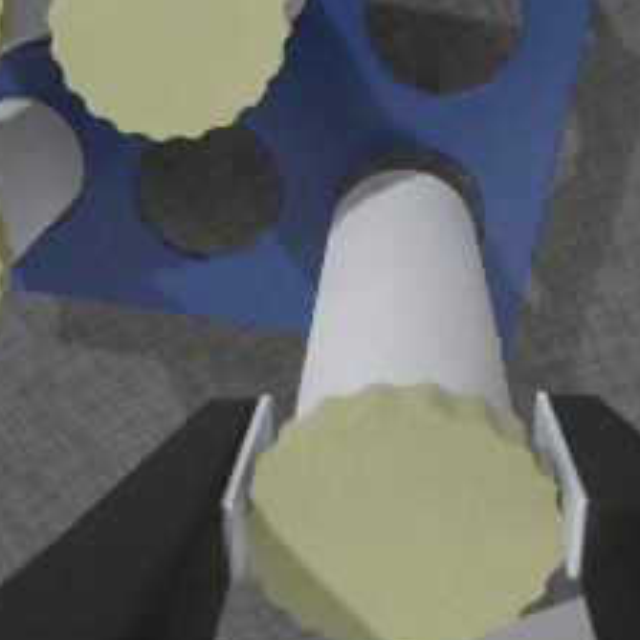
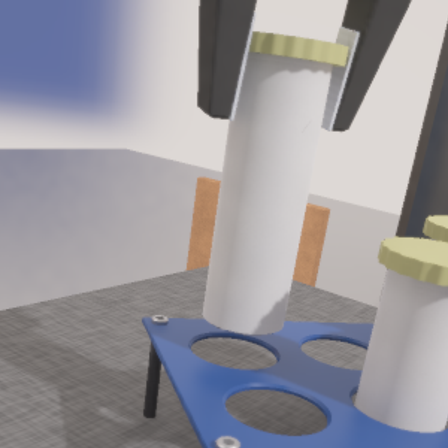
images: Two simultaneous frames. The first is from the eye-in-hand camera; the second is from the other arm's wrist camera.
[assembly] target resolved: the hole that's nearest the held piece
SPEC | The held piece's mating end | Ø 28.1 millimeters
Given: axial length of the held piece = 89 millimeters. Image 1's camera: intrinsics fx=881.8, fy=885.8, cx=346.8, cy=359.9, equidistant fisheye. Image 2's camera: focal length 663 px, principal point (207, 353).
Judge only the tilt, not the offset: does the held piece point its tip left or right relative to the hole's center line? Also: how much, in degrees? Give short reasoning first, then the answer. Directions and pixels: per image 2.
Tip at (242, 321)
50 mm back along its center line: (266, 173)
If it were straight, that would be at (266, 173)
The difference has a component of 0.4 px right
At about 3.18 px/mm, that's 0.4 / 3.18 = 0.1 mm
Its rear end leans asin(0.1 / 50) = 0° that way
Final answer: 0°
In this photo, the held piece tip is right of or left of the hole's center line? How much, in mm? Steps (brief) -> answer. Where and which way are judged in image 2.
Tip at (242, 321), hole at (234, 349)
Gap along the axis ≈ 10.7 mm
Pushed straight in, it lands at (238, 350)
Its miss has a component of 3.6 px right
Scale that way ≈ 2.86 px/mm
Offset = 3.6 / 2.86 = 1.3 mm
Final answer: right, 1.3 mm
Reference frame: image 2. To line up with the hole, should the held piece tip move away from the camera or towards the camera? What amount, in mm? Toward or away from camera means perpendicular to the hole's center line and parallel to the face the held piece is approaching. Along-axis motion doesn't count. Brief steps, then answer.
Image 2: tip at (242, 321), hole at (234, 349)
Image 1: tip at (402, 237), hole at (407, 220)
Let g be the gap along the axis, d the offset away from image 2's camera, and s the offset to the right in image 2
s ≈ 1.3 mm
In image 2 it looks 10.0 mm out along the axis: 0.93 g + 0.38 d = 10.0
In image 1 it looks 3.2 mm out along the axis: 0.35 g + 0.78 d - 0.51 s = 3.2
Solving: g = 10.7 mm, d = 0.2 mm
Final answer: towards, 0.2 mm
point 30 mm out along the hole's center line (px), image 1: (409, 280)
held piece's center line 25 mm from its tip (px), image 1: (403, 292)
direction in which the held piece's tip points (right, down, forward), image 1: [0.05, -0.49, 0.87]
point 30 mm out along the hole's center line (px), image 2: (247, 267)
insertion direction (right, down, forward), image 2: [-0.13, 0.91, 0.39]
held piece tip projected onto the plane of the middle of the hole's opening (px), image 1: (401, 218)
